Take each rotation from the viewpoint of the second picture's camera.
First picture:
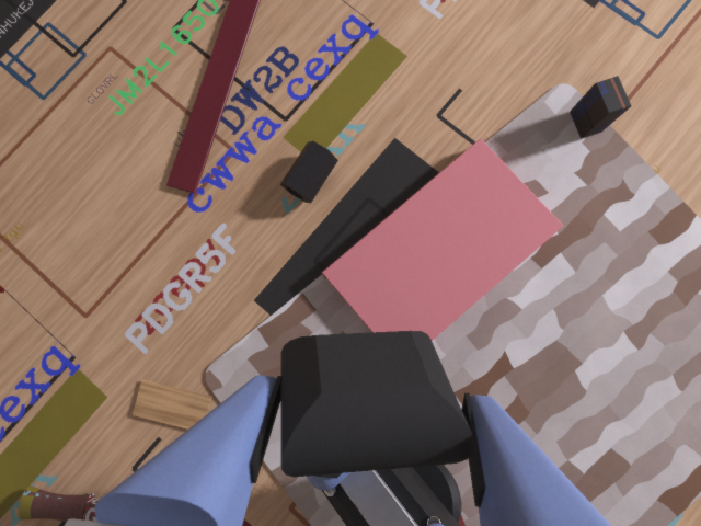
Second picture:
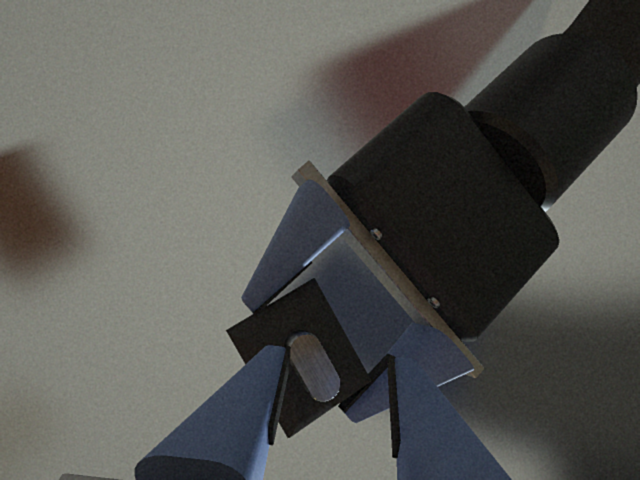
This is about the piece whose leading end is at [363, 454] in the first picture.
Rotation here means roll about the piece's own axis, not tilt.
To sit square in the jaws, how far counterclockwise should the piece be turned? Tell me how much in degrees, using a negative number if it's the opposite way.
12
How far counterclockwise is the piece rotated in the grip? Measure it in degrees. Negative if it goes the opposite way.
-12
